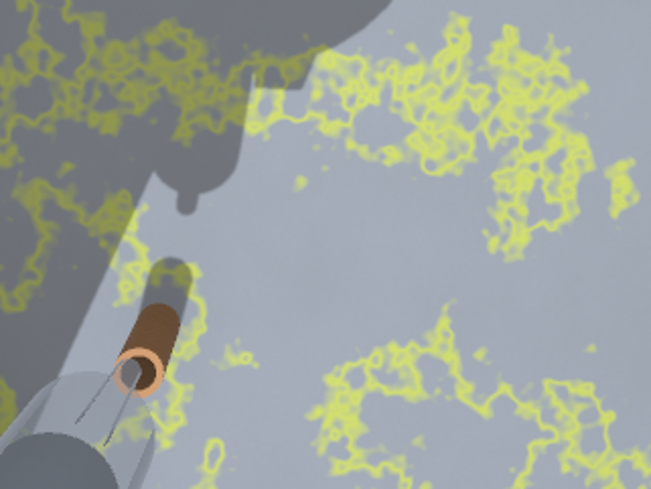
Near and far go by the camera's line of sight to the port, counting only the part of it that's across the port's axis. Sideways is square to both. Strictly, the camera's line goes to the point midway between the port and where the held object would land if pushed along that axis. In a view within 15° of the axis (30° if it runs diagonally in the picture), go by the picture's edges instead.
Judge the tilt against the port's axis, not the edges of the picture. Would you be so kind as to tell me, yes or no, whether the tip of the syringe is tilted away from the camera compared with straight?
Yes

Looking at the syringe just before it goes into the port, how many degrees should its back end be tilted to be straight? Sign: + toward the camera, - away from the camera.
-2°

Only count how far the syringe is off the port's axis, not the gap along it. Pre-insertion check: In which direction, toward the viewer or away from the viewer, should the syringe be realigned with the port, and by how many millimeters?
Away from the viewer, 8 mm

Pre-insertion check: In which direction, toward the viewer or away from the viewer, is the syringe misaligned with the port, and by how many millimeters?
Toward the viewer, 8 mm

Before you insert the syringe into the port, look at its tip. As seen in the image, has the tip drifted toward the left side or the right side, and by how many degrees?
The right side, 3 degrees

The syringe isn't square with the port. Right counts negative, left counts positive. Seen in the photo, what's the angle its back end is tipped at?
3°
